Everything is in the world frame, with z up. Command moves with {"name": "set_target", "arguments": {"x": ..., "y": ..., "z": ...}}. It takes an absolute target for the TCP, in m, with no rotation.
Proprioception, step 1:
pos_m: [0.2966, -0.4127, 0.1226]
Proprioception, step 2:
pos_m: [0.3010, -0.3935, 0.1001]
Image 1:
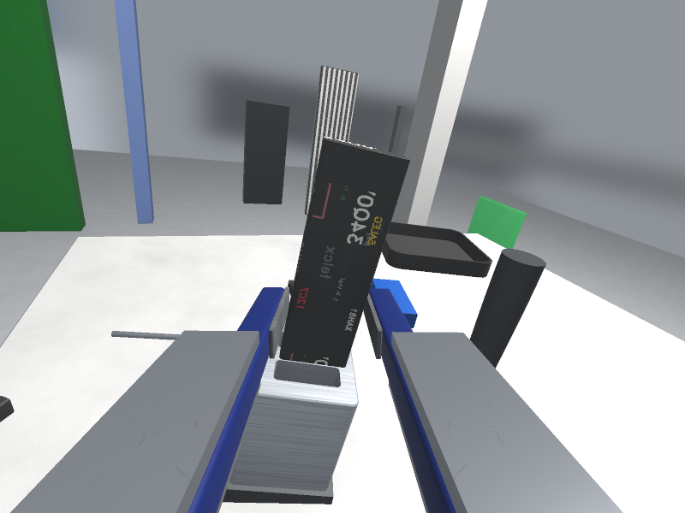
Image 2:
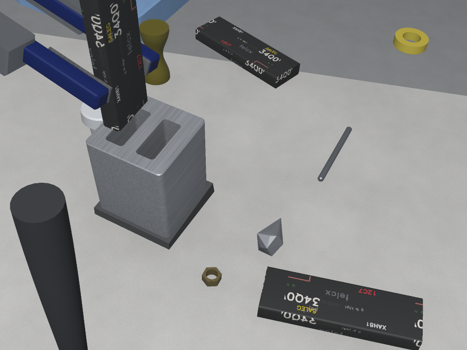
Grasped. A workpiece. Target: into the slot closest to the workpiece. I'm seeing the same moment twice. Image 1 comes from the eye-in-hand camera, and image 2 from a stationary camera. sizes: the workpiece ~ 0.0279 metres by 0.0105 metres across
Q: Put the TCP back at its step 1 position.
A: {"name": "set_target", "arguments": {"x": 0.2966, "y": -0.4127, "z": 0.1226}}

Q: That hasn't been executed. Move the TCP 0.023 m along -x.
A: {"name": "set_target", "arguments": {"x": 0.2780, "y": -0.3935, "z": 0.1001}}
